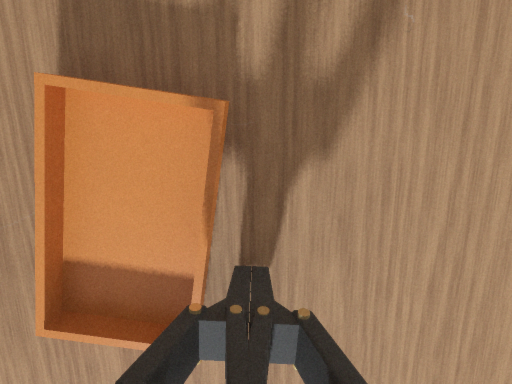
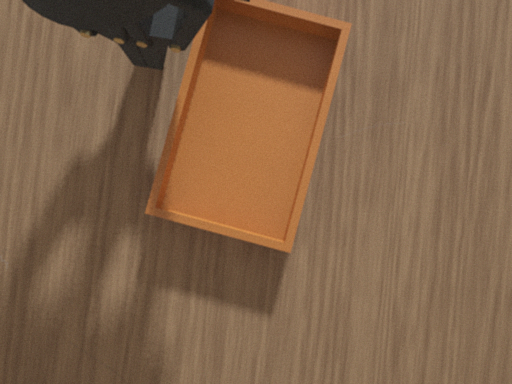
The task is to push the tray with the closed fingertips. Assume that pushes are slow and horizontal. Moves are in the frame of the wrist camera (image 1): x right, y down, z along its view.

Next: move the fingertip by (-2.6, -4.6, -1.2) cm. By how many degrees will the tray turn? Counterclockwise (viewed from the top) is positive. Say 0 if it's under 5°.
15
